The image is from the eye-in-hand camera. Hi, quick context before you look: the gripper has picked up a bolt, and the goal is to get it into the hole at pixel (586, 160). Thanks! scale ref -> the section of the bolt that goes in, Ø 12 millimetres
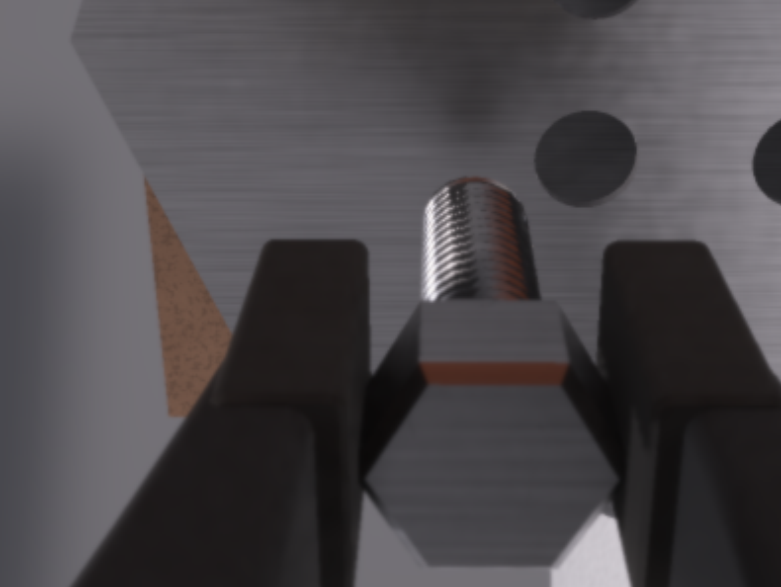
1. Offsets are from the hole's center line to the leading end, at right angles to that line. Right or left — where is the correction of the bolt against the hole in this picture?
Right
